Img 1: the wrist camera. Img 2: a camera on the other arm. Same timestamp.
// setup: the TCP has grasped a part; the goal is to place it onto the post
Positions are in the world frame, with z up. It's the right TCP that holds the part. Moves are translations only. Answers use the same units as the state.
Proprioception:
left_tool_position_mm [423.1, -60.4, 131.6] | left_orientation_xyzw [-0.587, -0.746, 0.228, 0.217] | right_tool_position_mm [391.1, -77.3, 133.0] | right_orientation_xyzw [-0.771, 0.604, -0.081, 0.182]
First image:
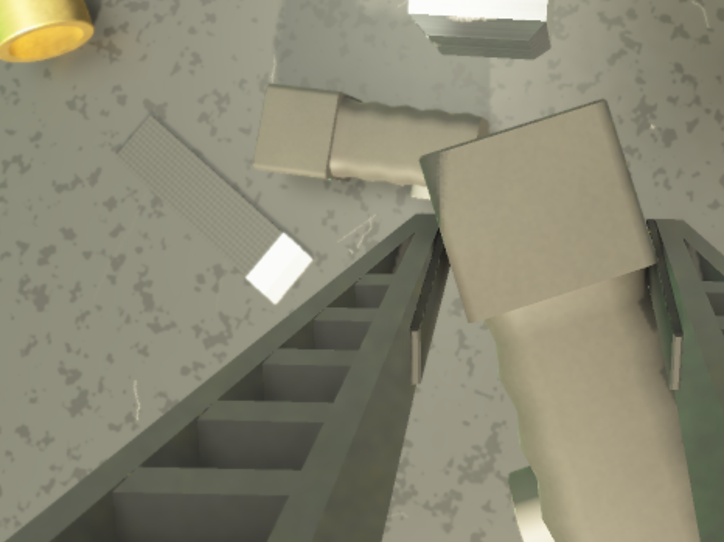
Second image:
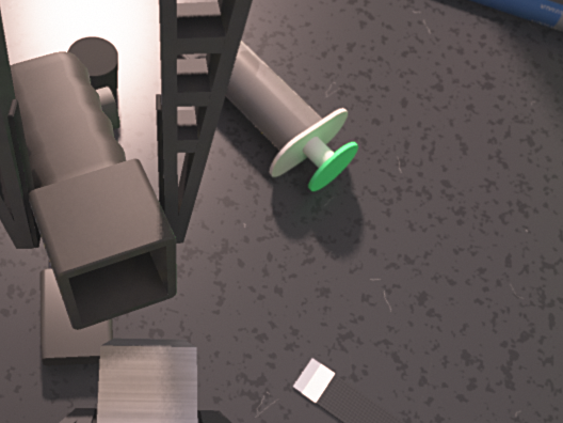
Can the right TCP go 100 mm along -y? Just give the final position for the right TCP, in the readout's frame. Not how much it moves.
[391.1, -177.3, 133.0]
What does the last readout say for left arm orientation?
[-0.587, -0.746, 0.228, 0.217]
